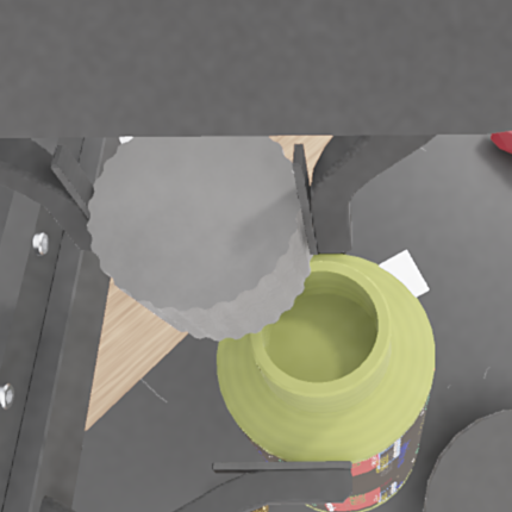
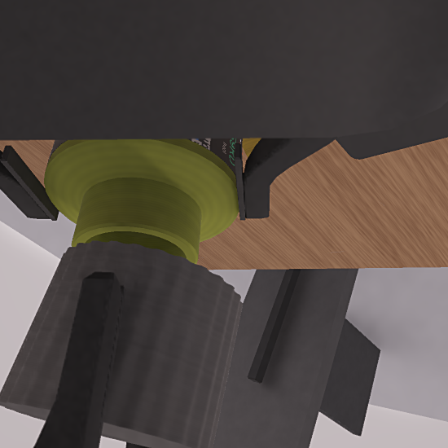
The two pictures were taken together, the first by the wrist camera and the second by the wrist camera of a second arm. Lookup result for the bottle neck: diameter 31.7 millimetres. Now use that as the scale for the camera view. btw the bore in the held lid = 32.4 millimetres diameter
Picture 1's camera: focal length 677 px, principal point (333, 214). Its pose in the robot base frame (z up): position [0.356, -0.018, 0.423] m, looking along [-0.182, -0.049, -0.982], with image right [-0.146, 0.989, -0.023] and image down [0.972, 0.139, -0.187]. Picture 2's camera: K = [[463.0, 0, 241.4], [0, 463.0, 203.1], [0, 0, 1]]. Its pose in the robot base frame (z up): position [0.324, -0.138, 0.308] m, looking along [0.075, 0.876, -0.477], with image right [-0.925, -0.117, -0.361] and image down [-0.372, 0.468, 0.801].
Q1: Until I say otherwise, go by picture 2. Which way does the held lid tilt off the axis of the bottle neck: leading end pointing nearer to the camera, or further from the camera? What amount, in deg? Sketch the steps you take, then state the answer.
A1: Leading end at (153, 286)
20 mm back along its center line: (119, 389)
If it were straight, that would be at (138, 391)
The difference has a component of 1.3 px further from the camera
At about 1.16 px/mm, that's 1.3 / 1.16 = 1.1 mm
Its rear end leans asin(1.1 / 20) = 3° that way, so its leading end points nearer to the camera
=> Nearer, 3°
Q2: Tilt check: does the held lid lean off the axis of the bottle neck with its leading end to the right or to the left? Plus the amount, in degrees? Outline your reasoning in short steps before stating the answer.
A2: Leading end at (153, 286)
20 mm back along its center line: (119, 389)
If it were straight, that would be at (138, 391)
The difference has a component of 19.2 px to the left
At about 5.73 px/mm, that's 19.2 / 5.73 = 3.4 mm
Its rear end leans asin(3.4 / 20) = 10° that way, so its leading end points to the right
=> Right, 10°
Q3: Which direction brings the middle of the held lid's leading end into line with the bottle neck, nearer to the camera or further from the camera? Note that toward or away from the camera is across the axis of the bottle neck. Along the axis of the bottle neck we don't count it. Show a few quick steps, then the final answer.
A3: Picture 2: leading end at (153, 286), bottle neck at (135, 256)
Picture 1: leading end at (225, 252), bottle neck at (319, 324)
Let g be the gap along the axis, d the offset away from picture 2's camera, and s the offset to the right in picture 2
s ≈ 4.9 mm
In picture 2 it looks 5.4 mm out along the axis: 0.9 g + 0.44 d - 0.01 s = 5.4
In picture 1 it looks -15.9 mm across the axis (right is positive): 0.89 d + 0.46 s = -15.9
Solving: g = 16.0 mm, d = -20.4 mm
=> Further
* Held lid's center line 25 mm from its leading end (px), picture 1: (196, 209)
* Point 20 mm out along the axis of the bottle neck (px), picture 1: (311, 286)
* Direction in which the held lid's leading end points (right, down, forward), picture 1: [0.05, 0.35, 0.94]
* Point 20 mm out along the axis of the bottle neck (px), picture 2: (122, 334)
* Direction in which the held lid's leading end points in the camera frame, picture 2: [0.20, -0.83, 0.53]
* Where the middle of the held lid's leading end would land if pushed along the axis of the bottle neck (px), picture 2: (162, 218)
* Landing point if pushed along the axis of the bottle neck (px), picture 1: (239, 284)
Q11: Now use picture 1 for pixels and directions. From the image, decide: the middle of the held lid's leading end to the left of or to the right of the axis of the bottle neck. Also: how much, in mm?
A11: Left, 14.1 mm
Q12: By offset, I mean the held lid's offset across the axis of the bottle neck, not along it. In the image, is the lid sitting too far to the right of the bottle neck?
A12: No
